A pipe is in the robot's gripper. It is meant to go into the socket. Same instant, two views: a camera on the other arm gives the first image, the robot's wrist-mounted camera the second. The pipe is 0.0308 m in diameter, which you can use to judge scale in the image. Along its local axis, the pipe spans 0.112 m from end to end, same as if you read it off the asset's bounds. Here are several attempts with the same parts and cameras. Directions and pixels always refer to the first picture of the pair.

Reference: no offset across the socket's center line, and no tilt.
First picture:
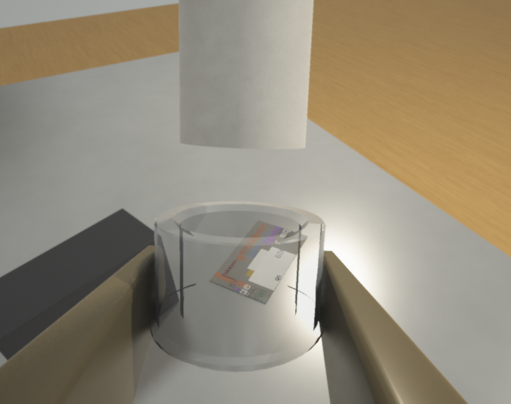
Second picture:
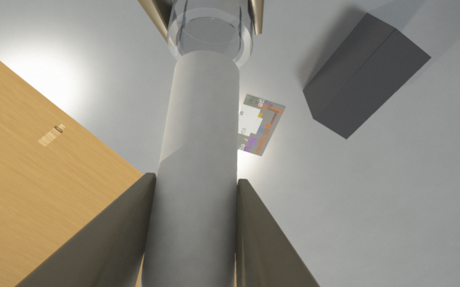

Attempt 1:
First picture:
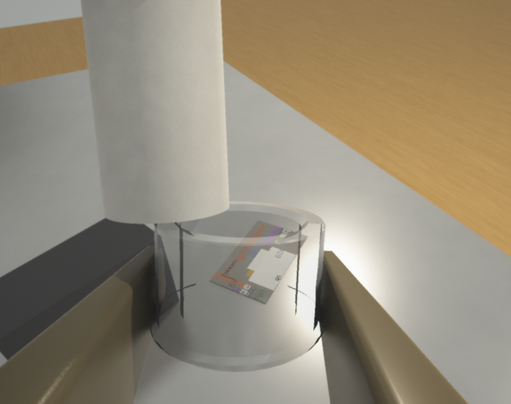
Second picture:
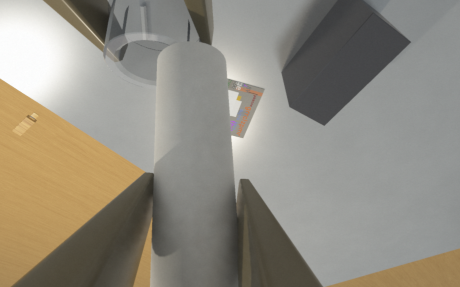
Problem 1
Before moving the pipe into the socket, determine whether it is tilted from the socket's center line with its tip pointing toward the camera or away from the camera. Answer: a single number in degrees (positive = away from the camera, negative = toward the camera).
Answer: -1
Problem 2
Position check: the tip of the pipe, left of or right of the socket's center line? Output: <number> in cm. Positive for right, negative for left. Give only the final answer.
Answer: -1.8

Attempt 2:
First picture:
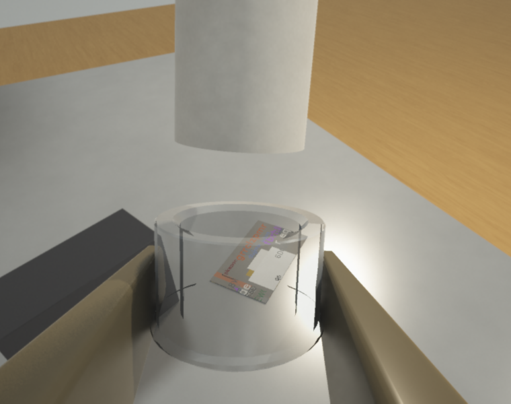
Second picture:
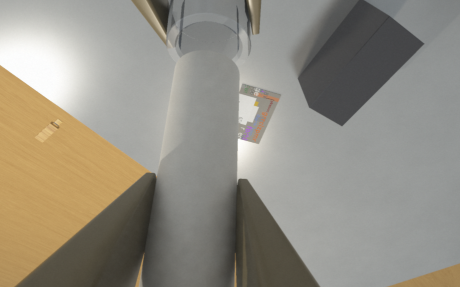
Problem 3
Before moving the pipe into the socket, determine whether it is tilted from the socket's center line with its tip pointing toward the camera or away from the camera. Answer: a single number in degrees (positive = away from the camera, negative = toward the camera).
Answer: 4
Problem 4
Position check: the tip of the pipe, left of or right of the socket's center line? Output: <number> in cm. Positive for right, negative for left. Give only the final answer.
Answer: -0.1
